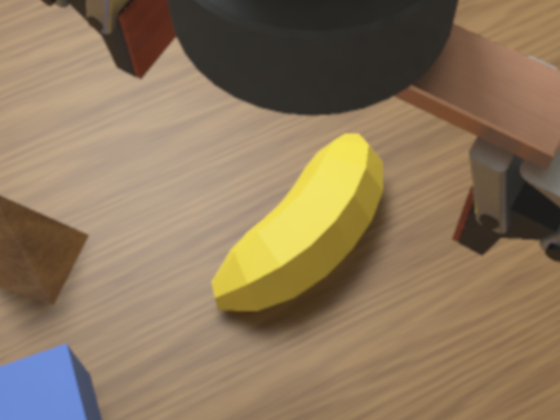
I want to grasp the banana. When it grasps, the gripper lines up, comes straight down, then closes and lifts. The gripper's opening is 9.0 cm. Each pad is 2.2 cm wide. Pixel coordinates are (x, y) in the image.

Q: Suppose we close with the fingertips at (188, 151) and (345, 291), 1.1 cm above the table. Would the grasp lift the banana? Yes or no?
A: Yes
